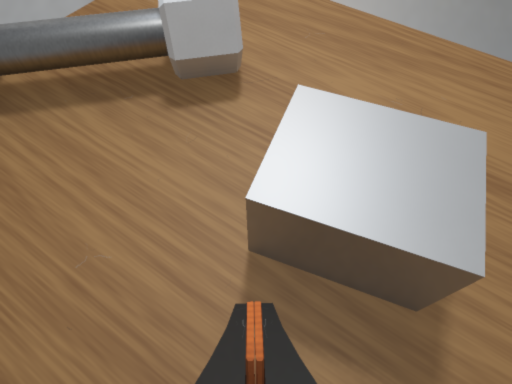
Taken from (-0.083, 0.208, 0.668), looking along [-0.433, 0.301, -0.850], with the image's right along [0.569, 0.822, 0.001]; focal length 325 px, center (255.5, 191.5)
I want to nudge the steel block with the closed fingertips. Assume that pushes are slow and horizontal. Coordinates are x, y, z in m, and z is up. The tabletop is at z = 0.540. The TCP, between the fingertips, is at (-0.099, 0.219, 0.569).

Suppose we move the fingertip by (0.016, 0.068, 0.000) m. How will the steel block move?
It slides, and turns counterclockwise by about 25° (seen from above).

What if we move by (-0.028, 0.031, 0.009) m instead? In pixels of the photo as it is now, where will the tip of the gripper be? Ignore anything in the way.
(282, 182)
